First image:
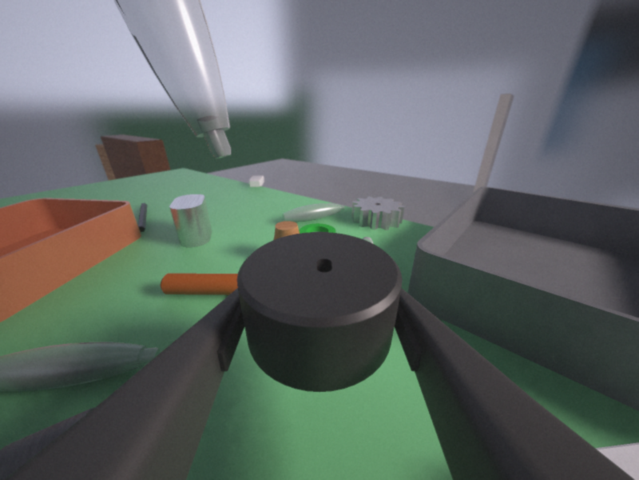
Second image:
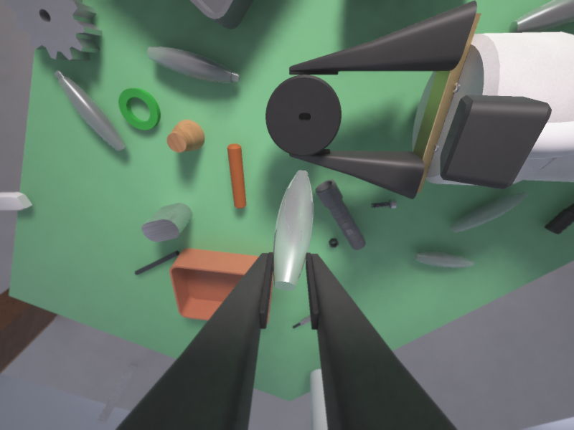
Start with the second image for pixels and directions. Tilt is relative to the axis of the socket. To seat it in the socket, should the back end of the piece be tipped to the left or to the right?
right

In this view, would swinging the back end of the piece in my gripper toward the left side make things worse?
Yes

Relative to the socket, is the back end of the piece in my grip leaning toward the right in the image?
No

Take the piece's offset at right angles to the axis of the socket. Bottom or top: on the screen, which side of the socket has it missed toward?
bottom

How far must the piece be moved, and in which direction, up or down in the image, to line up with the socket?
24.4 mm up

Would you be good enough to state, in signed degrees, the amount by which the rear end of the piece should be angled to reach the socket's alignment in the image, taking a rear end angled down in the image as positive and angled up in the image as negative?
-16.4°
